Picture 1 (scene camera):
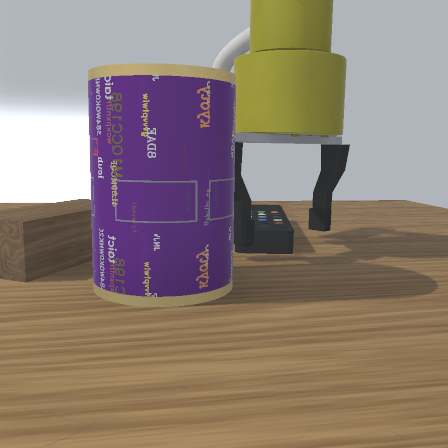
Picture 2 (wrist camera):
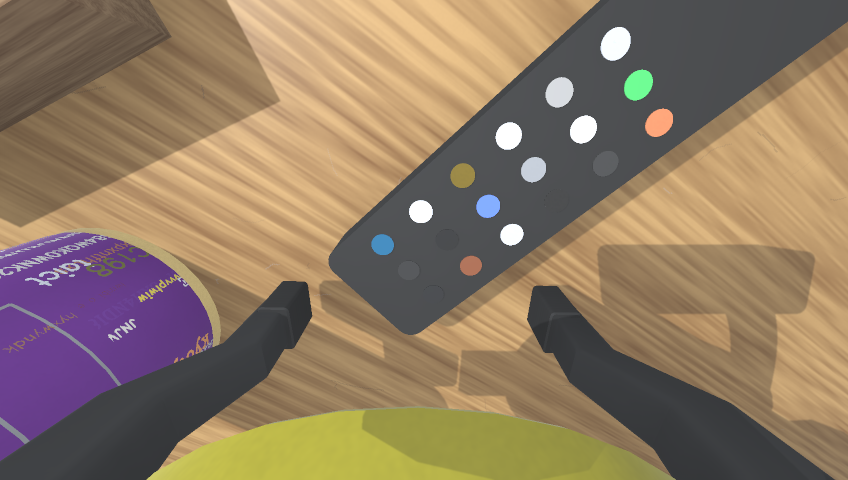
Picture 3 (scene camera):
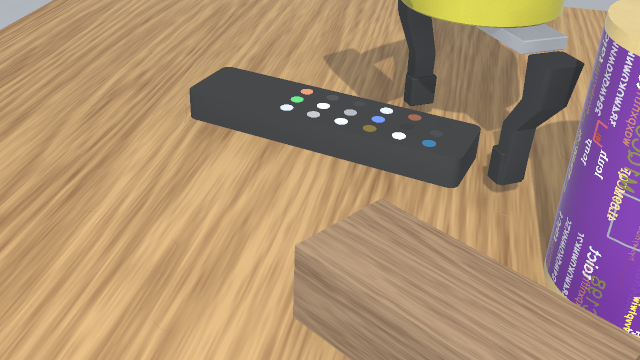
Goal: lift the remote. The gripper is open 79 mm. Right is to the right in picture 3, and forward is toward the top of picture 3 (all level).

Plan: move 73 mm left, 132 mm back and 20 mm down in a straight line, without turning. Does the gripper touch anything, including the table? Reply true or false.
true
